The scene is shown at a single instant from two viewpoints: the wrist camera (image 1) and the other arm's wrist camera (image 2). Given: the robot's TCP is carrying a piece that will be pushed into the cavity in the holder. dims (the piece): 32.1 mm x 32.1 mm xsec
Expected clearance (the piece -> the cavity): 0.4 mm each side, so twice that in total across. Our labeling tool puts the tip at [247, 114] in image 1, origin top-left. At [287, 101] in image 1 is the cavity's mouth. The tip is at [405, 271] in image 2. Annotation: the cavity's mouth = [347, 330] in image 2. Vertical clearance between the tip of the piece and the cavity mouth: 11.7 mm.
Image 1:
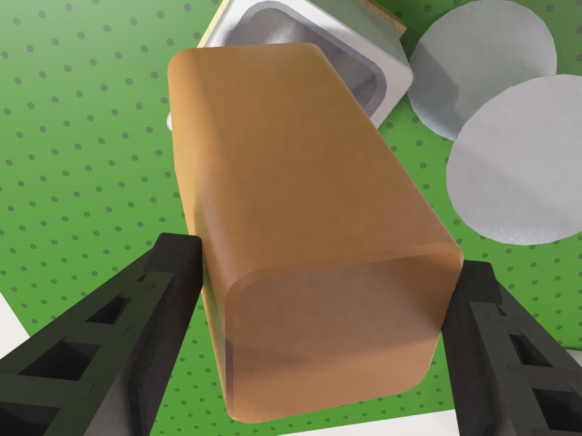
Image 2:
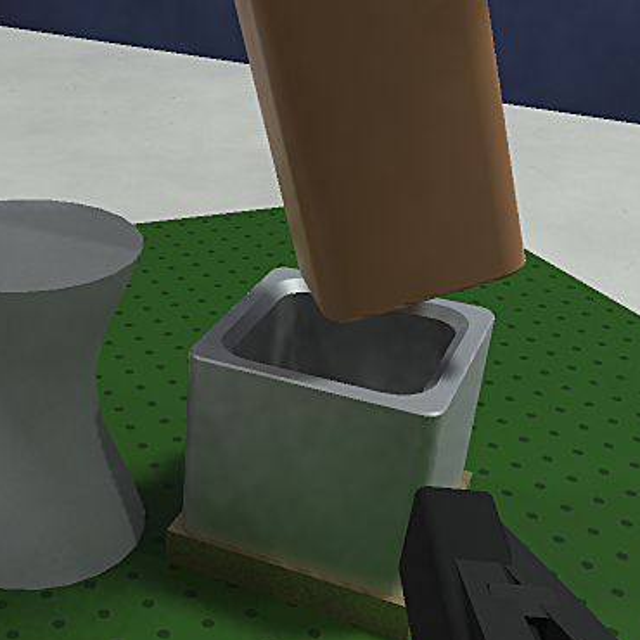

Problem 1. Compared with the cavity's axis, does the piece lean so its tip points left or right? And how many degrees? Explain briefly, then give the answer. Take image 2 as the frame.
Tip at [405, 271]
30 mm back along its center line: [370, 93]
If it were straight, that would be at [433, 89]
The difference has a component of 61.9 px left
At about 6.6 px/mm, that's 61.9 / 6.6 = 9.4 mm
Its back end leans asin(9.4 / 30) = 18° that way, so its tip points right
Final answer: right, 18 degrees
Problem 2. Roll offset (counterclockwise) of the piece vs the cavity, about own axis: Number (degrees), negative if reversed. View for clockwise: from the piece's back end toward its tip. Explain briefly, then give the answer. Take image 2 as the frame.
Across its tip, its midline runs from [317, 296] to [495, 245]
Matched to the cavity, that would run from [320, 279] to [498, 261]
So it's rolled about 30° counterclockwise
Final answer: 30
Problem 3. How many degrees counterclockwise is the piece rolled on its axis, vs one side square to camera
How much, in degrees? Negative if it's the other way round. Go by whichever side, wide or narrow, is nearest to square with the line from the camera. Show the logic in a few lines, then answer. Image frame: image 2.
Across its tip, its midline runs from [317, 296] to [495, 245]
Square to the camera, that would run from [316, 290] to [499, 250]
So it's rolled about 11° counterclockwise
Final answer: 11
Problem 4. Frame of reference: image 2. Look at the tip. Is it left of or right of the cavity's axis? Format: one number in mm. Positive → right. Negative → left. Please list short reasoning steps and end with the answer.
Tip at [405, 271], cavity at [347, 330]
Gap along the axis ≈ 11.7 mm
Pushed straight in, it lands at [396, 333]
Its miss has a component of 48.3 px right
Scale that way ≈ 5.86 px/mm
Offset = 48.3 / 5.86 = 8.2 mm
Final answer: 8.2
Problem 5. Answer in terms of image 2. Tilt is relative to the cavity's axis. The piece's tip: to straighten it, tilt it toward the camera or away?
Away, by 2°.
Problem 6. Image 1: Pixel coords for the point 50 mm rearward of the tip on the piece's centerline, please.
[314, 277]
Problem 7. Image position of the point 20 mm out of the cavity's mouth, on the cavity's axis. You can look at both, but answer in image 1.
[283, 139]
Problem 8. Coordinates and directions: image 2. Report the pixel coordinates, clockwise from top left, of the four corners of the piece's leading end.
[302, 270], [467, 222], [528, 271], [334, 327]
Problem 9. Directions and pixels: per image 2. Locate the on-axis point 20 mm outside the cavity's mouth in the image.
[361, 221]
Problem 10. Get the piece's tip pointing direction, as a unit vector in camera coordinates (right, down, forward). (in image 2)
[0.28, 0.87, 0.41]
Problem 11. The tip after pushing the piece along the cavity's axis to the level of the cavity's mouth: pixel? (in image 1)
[251, 94]
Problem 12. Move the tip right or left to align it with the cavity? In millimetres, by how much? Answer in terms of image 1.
right, 8.3 mm
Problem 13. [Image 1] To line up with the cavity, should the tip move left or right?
right
